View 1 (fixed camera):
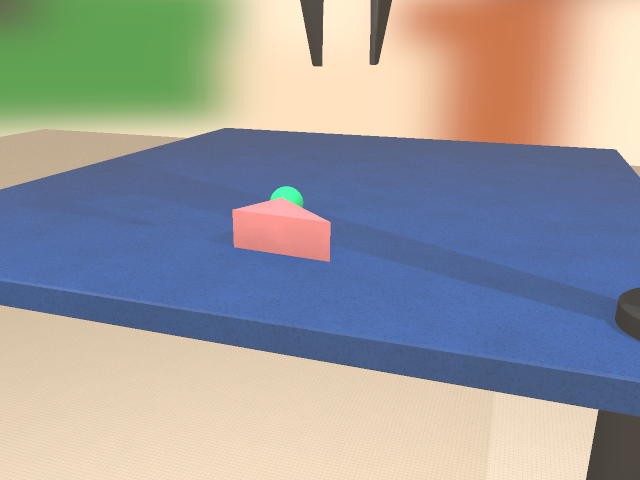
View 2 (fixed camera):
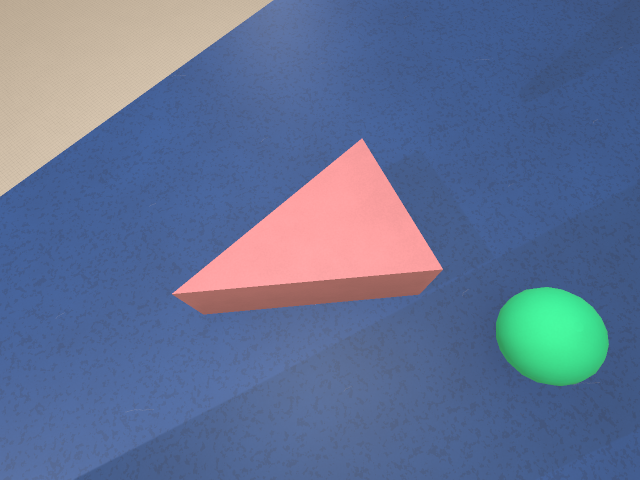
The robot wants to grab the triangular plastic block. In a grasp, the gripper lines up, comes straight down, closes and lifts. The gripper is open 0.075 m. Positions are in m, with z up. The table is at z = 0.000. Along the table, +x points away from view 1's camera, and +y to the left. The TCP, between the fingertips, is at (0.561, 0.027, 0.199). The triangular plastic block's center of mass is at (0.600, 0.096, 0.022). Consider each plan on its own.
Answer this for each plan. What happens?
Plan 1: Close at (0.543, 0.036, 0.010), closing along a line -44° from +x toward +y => The fingers miss it, and close on air.
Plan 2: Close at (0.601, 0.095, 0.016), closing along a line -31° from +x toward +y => It's held firmly, and lifts cleanly.
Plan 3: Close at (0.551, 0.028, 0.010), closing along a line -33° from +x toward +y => The fingers miss it, and close on air.
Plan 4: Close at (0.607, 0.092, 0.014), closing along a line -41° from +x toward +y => It's held firmly, and lifts cleanly.
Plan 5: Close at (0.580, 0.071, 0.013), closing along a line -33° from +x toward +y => It's held firmly, and lifts cleanly.
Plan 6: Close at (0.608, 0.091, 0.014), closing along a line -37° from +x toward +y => It's held firmly, and lifts cleanly.
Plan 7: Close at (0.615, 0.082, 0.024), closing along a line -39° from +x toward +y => A finger hits the triangular plastic block on the way in.
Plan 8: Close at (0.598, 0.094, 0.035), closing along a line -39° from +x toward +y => It's held firmly, and lifts cleanly.
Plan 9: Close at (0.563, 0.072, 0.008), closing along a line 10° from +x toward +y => A finger hits the triangular plastic block on the way in.
